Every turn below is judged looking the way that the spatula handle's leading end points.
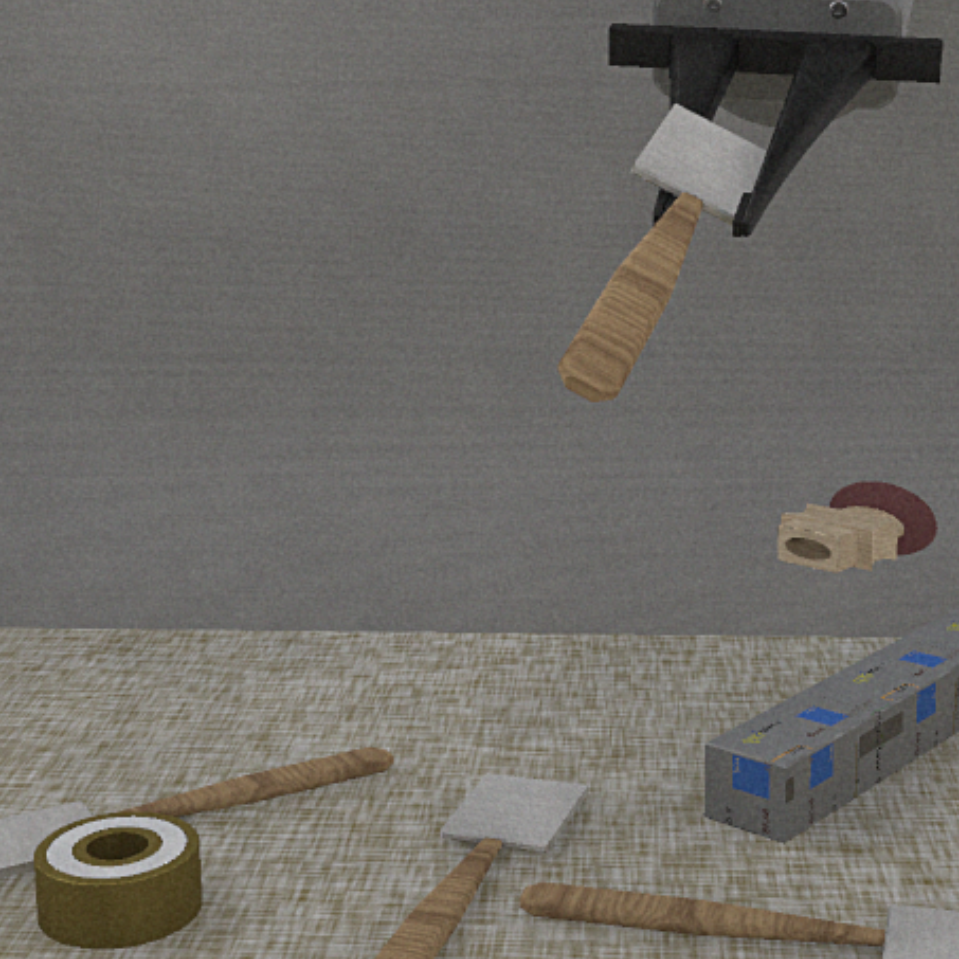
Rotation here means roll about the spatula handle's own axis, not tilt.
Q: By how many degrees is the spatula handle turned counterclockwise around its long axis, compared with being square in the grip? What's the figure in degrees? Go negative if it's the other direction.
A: +24
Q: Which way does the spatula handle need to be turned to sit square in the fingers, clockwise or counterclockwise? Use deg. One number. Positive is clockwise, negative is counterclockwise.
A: +24
